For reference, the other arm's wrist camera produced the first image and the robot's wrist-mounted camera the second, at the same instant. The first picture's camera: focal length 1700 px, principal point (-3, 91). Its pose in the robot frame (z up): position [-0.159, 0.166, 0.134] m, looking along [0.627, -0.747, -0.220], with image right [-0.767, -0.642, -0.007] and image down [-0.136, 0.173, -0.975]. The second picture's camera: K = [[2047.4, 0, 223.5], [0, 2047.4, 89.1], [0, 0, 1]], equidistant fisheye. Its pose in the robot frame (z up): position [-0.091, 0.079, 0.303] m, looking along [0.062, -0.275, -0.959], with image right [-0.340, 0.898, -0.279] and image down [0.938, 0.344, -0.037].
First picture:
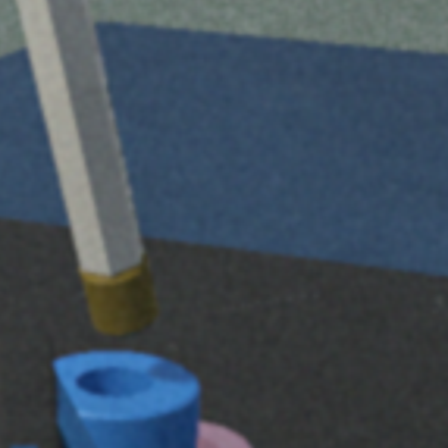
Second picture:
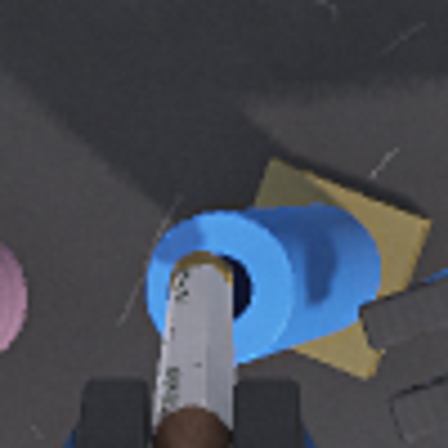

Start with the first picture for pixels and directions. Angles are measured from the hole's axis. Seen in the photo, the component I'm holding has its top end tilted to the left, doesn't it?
Yes

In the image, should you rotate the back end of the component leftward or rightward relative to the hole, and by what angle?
Rightward, 11°

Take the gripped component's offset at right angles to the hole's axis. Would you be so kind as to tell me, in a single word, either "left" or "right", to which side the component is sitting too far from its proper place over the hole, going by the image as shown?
right

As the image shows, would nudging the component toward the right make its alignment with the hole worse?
Yes

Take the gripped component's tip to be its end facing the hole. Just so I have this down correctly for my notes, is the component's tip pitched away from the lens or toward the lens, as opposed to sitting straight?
Away

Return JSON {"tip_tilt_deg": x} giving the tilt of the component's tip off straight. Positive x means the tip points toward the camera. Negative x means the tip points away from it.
{"tip_tilt_deg": -14}

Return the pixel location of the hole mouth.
(114, 381)

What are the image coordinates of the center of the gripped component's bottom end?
(127, 321)

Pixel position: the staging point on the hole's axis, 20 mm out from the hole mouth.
(115, 214)

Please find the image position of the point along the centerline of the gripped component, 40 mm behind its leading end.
(54, 4)

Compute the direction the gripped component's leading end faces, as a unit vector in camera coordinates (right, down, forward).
[0.22, 0.88, 0.42]

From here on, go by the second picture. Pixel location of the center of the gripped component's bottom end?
(201, 280)

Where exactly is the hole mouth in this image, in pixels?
(218, 289)

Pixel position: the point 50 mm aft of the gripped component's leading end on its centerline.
(195, 375)

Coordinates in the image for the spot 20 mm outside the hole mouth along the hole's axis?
(169, 298)

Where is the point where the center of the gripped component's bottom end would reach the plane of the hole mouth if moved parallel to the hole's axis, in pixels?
(218, 277)

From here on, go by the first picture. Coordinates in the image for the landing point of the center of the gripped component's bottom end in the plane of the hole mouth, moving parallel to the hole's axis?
(126, 383)

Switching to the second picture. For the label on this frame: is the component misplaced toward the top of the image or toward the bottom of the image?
Top

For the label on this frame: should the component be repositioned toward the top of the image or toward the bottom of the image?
Bottom

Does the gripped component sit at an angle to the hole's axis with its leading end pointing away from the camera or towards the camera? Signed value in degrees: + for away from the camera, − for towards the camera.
14

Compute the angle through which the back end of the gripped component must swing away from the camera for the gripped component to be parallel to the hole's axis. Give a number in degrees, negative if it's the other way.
14
